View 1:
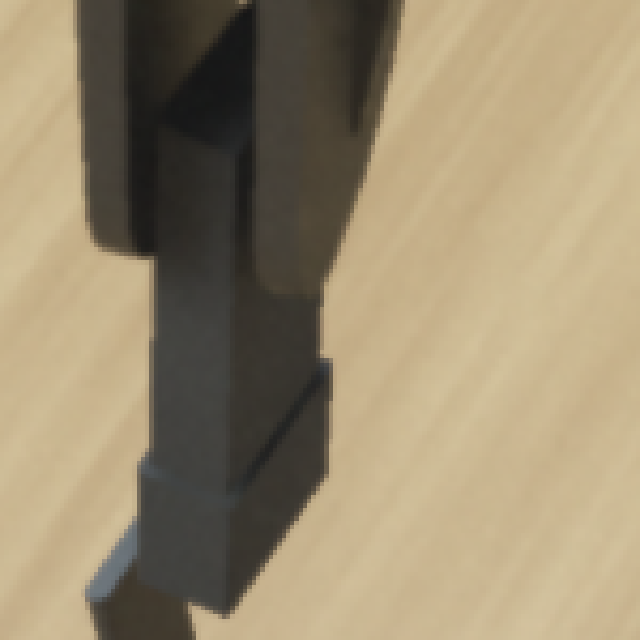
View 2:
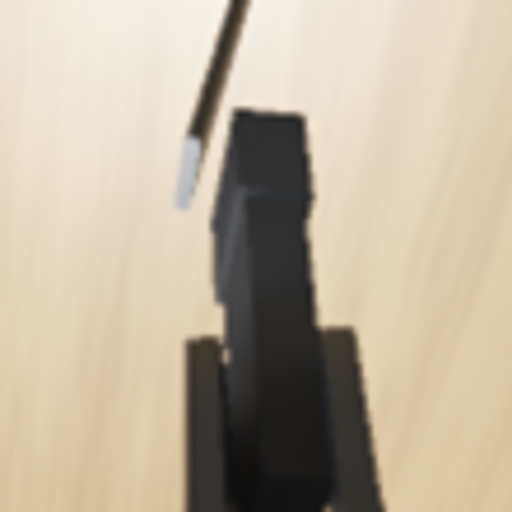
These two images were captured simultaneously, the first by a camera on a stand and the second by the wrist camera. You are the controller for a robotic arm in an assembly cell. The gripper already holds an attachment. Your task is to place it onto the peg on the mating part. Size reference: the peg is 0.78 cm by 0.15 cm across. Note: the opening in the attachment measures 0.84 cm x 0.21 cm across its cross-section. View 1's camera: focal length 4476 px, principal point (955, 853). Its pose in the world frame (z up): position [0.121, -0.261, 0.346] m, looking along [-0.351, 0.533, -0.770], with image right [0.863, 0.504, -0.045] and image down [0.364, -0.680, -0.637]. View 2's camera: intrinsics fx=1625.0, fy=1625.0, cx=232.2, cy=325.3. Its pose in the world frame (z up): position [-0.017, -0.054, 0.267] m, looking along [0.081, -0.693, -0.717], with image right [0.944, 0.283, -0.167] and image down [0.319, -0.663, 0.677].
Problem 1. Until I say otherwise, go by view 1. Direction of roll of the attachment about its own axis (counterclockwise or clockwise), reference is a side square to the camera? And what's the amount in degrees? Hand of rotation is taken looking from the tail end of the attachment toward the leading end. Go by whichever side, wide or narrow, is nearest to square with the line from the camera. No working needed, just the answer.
27° clockwise
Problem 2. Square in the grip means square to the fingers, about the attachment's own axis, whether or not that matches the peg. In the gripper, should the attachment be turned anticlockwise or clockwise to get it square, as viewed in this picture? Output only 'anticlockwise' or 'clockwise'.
anticlockwise
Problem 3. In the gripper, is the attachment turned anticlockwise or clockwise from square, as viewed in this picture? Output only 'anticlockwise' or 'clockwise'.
clockwise
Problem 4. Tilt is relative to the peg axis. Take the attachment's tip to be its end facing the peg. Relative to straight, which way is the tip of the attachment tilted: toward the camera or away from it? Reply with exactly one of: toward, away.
away
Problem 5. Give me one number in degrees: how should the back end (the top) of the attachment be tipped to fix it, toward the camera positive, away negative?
-8°
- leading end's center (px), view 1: (233, 528)
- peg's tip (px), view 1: (124, 551)
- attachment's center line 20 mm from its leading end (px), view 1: (239, 290)
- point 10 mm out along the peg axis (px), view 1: (89, 425)
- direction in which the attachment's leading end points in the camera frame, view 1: [-0.15, 0.57, 0.81]
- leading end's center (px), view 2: (256, 168)
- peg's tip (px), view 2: (186, 175)
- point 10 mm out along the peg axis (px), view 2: (162, 254)
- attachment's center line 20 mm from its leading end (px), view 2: (270, 348)
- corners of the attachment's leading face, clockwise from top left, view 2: (232, 103), (307, 111), (279, 228), (209, 221)
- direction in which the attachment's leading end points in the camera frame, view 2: [-0.04, -0.71, 0.70]
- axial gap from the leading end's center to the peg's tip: 0.9 mm
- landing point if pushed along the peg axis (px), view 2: (258, 161)
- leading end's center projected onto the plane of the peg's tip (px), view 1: (235, 538)
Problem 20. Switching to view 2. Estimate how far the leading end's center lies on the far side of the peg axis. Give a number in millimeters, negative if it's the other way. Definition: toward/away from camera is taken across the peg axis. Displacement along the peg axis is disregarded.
-3.4
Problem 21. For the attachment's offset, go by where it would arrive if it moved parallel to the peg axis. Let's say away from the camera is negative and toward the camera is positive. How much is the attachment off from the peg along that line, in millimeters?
+3.4 mm
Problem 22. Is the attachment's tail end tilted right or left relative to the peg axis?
right
